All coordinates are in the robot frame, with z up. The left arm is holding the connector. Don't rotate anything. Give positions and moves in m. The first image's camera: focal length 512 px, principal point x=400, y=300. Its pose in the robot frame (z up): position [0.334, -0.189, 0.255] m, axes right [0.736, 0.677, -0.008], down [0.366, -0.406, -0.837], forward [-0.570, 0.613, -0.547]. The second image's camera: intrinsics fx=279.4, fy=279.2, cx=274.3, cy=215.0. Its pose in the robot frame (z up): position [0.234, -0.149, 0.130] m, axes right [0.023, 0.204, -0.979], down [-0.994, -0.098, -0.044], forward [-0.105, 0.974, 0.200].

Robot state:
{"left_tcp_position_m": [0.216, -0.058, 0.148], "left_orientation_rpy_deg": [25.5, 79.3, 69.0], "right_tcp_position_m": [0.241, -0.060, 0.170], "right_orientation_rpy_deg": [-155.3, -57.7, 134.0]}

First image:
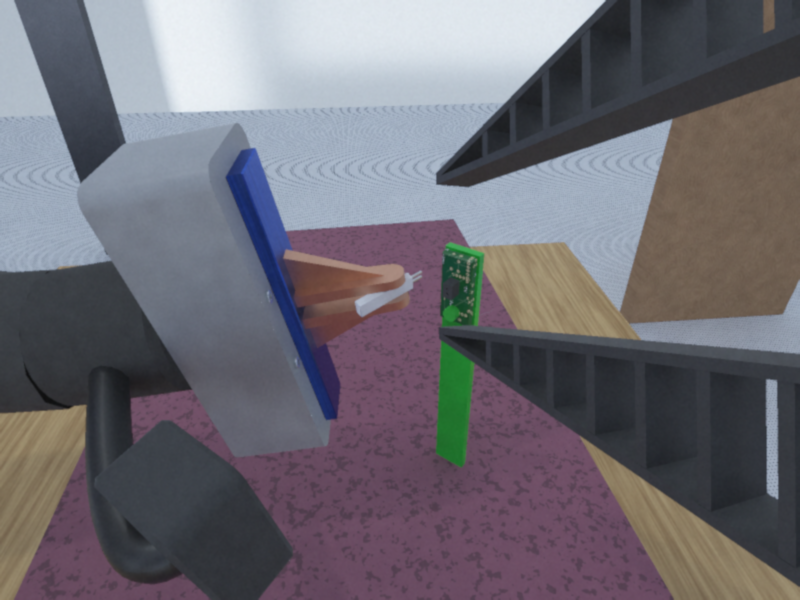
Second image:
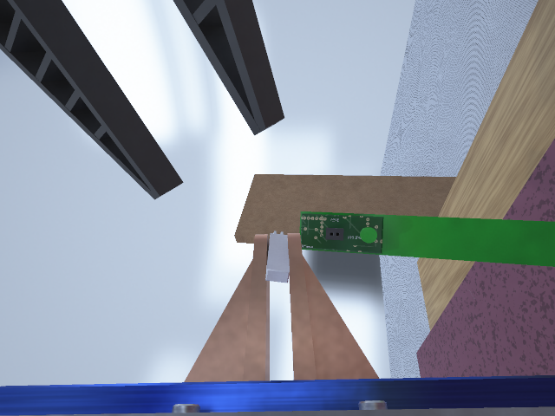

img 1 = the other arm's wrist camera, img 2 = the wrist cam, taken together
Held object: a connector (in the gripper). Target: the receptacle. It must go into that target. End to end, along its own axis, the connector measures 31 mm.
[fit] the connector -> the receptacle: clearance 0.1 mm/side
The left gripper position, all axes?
[0.216, -0.058, 0.148]

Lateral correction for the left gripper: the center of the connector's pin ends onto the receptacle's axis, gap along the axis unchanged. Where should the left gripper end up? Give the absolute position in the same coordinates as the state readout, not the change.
[0.215, -0.058, 0.127]
